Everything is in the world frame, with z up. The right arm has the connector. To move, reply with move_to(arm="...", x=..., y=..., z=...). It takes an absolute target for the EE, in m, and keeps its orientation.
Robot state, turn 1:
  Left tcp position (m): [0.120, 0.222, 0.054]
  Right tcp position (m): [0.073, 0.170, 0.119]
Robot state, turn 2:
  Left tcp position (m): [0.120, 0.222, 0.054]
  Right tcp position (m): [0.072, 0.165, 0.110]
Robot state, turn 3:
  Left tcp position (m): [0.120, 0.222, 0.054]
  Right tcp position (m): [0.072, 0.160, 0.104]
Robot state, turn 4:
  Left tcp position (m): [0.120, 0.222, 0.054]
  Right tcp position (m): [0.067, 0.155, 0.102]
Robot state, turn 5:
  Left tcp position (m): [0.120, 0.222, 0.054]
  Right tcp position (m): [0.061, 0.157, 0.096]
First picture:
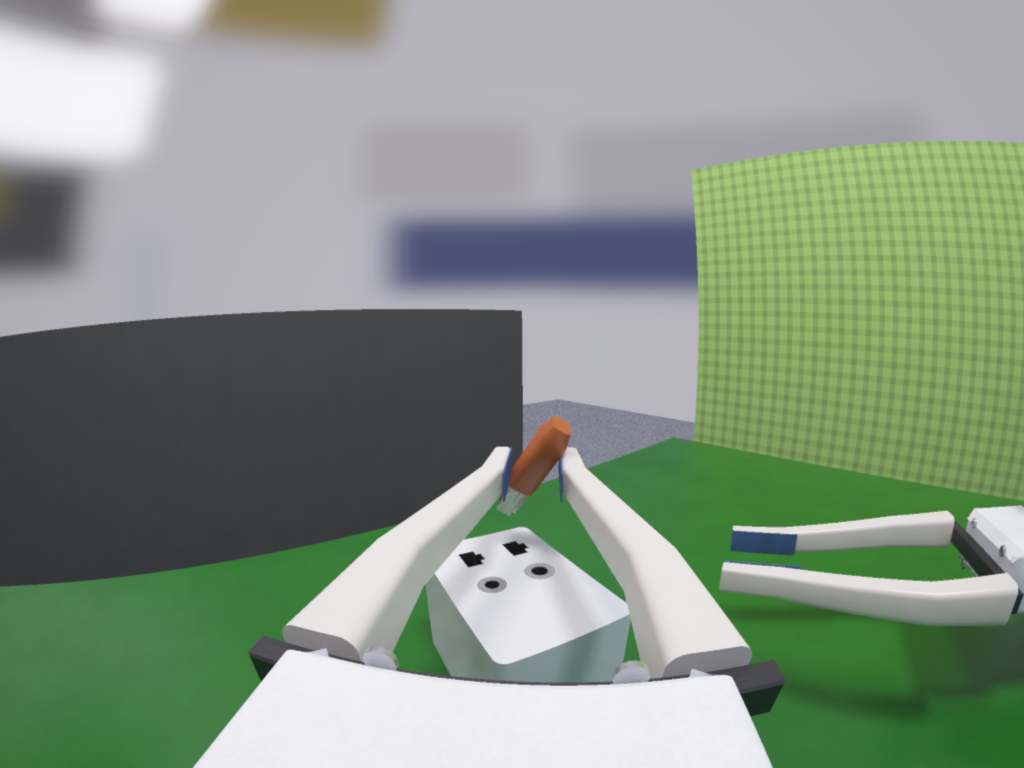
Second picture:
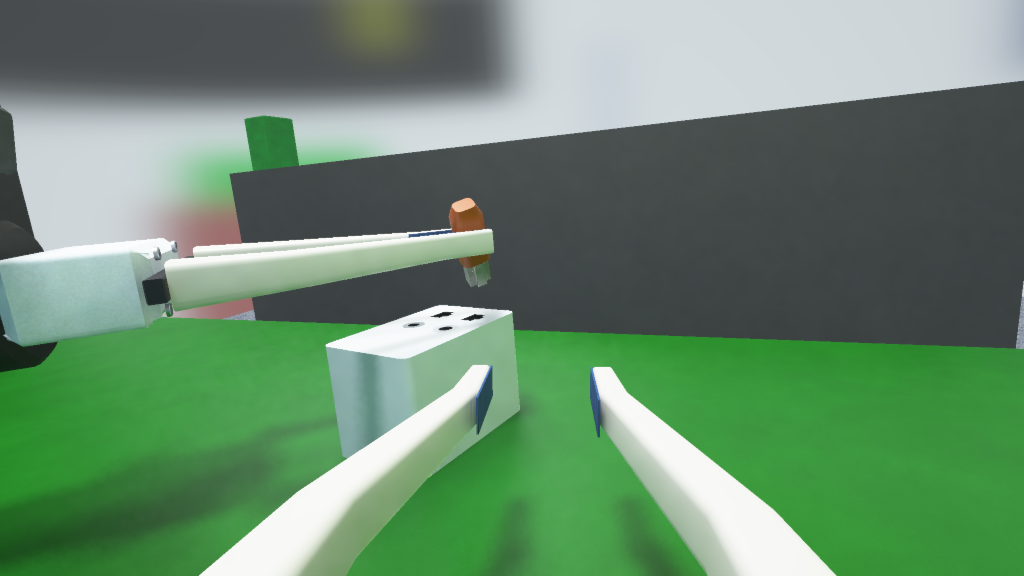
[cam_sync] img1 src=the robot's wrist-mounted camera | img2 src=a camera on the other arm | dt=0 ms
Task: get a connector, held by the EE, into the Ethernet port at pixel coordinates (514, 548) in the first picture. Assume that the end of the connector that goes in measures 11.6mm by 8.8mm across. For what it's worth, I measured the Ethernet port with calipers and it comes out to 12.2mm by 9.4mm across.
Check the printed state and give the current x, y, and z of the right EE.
[0.061, 0.157, 0.096]
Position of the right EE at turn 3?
[0.072, 0.160, 0.104]
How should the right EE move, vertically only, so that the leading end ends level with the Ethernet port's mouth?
move_to(arm="right", x=0.061, y=0.157, z=0.078)
